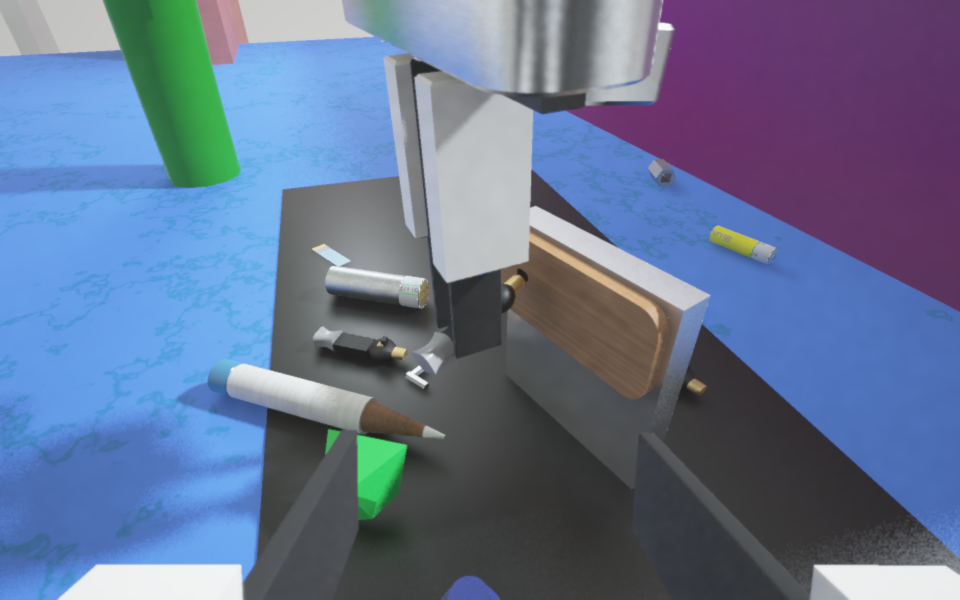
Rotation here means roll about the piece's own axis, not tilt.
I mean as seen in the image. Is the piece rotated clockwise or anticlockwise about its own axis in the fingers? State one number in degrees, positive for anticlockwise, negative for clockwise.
+21

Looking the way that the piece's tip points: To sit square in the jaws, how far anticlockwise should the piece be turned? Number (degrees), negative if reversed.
-21

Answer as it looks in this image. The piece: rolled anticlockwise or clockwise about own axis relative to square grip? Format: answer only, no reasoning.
anticlockwise

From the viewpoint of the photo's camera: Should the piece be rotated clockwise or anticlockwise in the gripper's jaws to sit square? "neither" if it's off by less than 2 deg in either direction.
clockwise
